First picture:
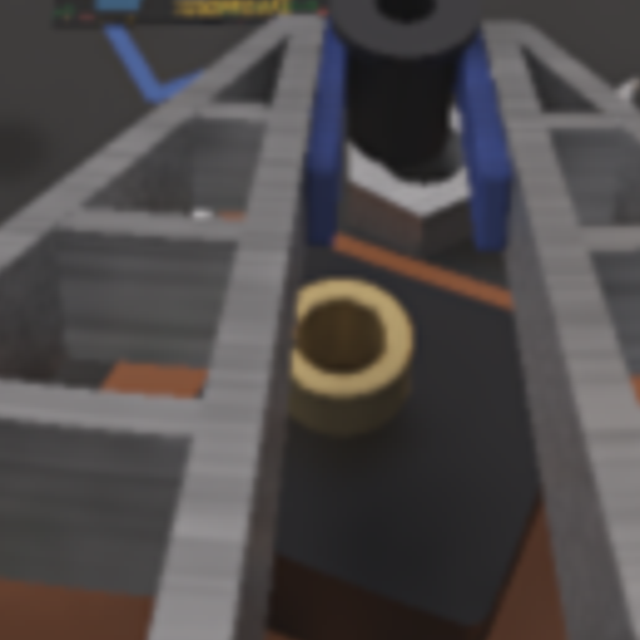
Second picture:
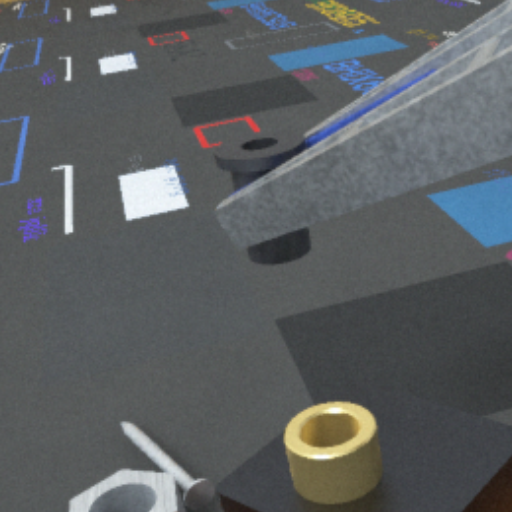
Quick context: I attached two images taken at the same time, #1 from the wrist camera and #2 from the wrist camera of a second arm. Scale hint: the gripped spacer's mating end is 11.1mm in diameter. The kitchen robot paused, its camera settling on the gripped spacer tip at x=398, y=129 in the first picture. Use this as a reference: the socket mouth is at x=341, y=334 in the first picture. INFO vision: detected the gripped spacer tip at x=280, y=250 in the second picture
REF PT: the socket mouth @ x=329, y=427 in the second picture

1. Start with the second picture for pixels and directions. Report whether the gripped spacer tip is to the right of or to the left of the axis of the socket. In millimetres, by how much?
3 mm left
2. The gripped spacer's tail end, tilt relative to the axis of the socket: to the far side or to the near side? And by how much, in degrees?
0°
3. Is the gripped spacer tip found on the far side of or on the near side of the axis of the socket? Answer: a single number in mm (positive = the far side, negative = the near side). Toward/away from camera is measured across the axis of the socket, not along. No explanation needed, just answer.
8
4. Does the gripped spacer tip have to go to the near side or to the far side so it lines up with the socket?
near side
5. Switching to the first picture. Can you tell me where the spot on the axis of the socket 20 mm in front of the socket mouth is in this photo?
x=341, y=242
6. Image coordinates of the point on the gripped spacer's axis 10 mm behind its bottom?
x=402, y=65
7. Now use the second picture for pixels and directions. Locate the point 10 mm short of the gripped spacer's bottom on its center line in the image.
x=269, y=196
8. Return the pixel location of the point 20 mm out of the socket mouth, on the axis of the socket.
x=312, y=335
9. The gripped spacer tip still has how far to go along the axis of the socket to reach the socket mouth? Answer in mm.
33 mm
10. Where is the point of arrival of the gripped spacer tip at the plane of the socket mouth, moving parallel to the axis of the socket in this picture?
x=310, y=407
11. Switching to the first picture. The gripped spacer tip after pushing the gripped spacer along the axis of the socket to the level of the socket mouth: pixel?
x=390, y=298
